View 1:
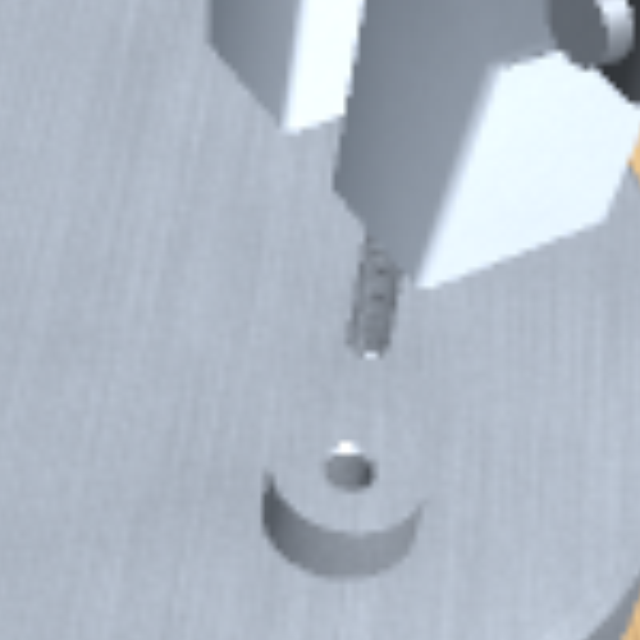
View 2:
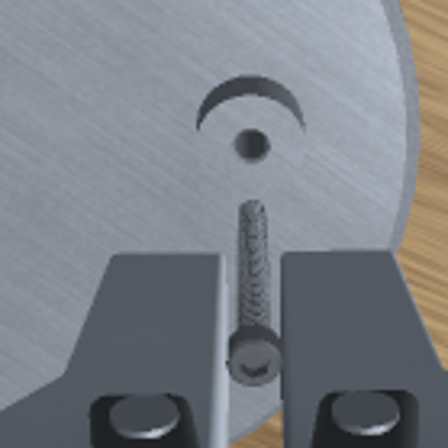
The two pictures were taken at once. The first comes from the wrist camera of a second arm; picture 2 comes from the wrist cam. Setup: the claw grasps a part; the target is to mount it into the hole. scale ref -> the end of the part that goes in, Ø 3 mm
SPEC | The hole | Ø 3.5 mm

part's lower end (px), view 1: [367, 343]
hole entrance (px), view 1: [349, 468]
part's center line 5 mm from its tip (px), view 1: [376, 295]
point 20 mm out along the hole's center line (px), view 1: [386, 283]
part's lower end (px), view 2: [252, 212]
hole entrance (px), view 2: [250, 146]
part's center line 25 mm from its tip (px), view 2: [254, 347]
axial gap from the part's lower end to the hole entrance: 14.4 mm
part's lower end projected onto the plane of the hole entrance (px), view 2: [251, 152]
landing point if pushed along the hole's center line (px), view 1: [341, 473]
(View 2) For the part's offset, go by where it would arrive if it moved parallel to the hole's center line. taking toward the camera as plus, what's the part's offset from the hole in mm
-0.8 mm
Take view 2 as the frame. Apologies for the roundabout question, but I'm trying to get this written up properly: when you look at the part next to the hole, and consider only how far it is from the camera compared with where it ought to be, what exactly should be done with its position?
Move it closer to the camera
